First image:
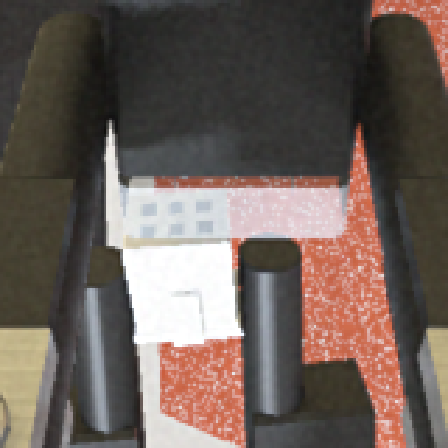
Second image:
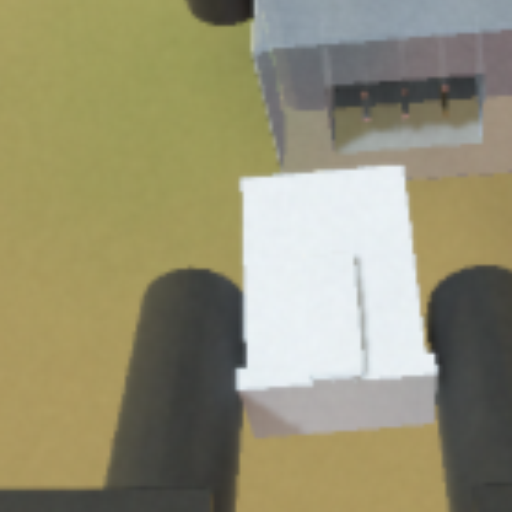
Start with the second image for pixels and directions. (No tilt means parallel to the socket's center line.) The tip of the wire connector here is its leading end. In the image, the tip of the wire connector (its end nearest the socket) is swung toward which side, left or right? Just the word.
left
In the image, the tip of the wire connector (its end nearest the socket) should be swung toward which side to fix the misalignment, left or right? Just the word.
right
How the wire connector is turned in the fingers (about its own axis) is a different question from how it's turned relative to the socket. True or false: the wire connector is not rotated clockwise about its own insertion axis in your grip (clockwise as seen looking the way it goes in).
True
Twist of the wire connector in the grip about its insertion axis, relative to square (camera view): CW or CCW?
CCW
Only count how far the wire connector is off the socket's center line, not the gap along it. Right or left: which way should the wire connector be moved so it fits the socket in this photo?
right
